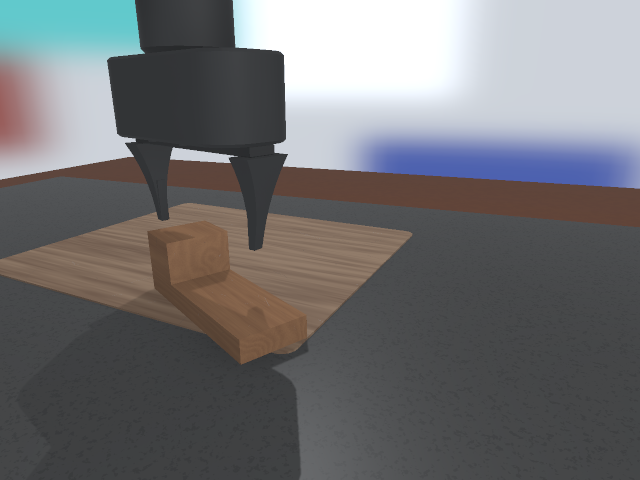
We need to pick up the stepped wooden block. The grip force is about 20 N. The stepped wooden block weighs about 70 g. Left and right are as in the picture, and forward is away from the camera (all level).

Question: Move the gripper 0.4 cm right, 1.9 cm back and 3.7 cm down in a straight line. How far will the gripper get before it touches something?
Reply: About 3.3 cm
